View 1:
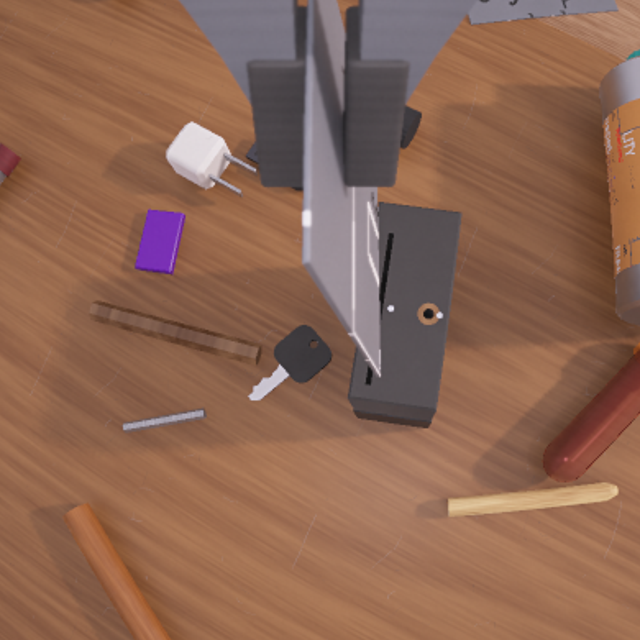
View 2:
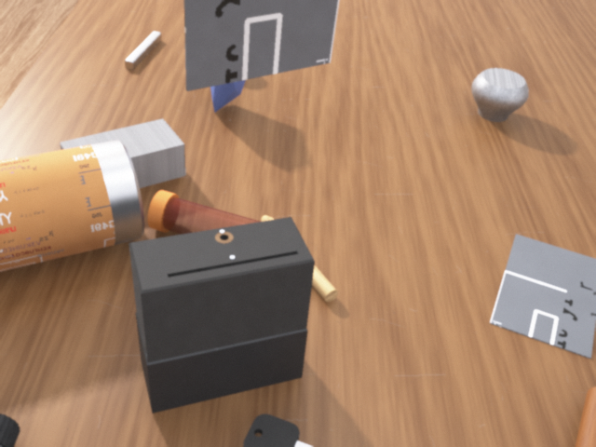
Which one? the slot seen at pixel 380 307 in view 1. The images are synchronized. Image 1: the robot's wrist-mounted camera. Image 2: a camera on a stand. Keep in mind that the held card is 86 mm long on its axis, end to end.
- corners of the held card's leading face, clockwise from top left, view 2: (190, 89), (325, 62), (326, 64), (191, 91)
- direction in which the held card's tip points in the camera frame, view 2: [-0.09, 0.72, 0.69]

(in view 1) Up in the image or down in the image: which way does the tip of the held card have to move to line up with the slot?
up

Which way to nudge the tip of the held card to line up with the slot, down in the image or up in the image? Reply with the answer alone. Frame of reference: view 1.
up

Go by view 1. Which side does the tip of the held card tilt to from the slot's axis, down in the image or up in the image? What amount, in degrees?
1° down

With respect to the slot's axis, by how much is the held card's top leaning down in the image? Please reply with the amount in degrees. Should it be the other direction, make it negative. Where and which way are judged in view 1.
-1
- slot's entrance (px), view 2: (234, 263)
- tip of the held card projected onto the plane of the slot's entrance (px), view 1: (383, 332)
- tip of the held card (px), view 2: (261, 76)
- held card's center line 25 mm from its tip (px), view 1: (364, 227)

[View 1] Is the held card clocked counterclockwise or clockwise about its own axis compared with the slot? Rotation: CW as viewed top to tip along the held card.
counterclockwise
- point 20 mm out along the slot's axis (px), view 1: (378, 292)
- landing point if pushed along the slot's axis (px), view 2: (253, 256)

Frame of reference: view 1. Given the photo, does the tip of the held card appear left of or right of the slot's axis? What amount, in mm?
1 mm right

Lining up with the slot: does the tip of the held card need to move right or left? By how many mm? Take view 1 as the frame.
1 mm left
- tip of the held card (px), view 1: (377, 264)

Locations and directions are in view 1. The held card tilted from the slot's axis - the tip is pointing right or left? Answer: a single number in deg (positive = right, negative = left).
+4

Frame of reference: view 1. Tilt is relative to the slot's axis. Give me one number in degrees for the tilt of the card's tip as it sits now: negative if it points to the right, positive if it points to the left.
-4°
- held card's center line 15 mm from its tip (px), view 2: (264, 35)
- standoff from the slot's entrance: 83 mm

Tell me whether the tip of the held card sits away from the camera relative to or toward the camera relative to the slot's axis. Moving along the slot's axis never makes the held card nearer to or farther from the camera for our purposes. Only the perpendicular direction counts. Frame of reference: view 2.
away

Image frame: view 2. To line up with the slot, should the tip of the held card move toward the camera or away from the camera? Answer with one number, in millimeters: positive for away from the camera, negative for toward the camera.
-5
